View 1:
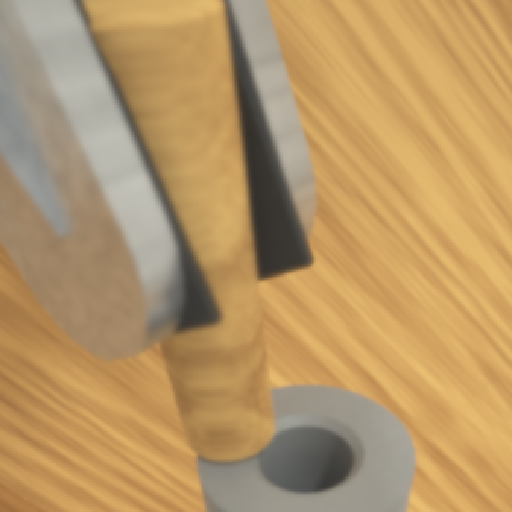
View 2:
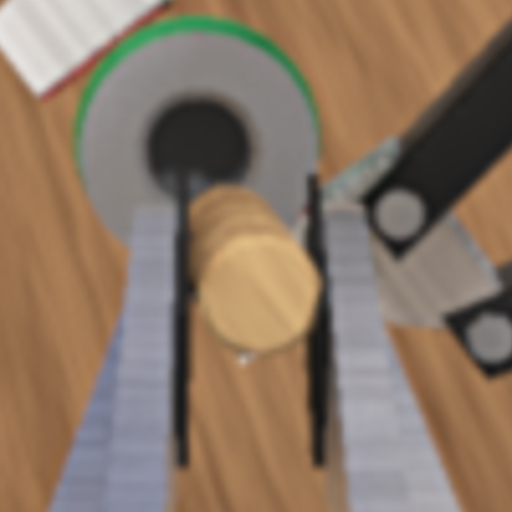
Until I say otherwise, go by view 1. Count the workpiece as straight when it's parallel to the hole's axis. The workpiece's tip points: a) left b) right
b

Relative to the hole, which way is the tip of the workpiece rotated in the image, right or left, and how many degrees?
Right, 3 degrees

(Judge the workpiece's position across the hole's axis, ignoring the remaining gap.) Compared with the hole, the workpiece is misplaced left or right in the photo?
Left

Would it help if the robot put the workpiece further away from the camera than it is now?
No
